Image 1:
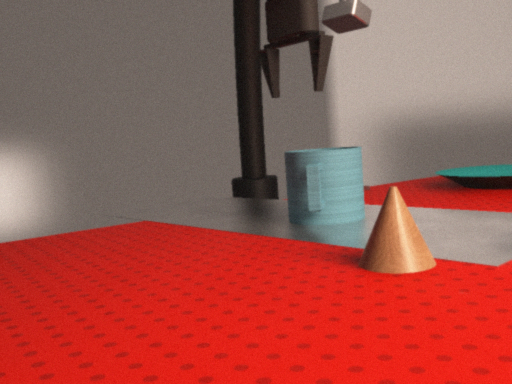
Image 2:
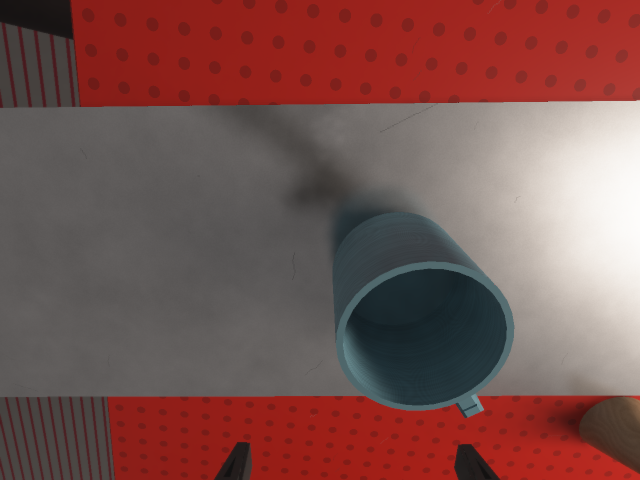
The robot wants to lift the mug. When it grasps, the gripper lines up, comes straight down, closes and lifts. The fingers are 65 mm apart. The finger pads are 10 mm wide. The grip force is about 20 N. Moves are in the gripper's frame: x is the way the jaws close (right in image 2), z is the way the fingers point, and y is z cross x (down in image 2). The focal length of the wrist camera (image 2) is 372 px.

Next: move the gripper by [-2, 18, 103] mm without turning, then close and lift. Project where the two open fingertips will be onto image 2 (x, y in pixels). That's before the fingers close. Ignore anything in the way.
[281, 322] and [390, 322]

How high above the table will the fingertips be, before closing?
40 mm

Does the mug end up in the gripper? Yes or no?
Yes

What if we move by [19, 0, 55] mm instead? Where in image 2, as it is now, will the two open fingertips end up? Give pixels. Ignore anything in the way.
[315, 347] and [458, 348]
